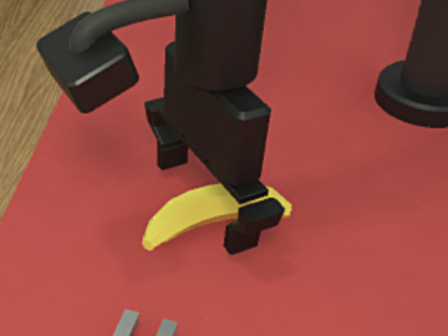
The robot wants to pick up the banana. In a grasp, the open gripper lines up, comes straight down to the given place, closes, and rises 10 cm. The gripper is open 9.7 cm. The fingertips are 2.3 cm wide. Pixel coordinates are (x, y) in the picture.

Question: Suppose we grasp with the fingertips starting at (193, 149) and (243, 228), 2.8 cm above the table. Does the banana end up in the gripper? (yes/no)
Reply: no
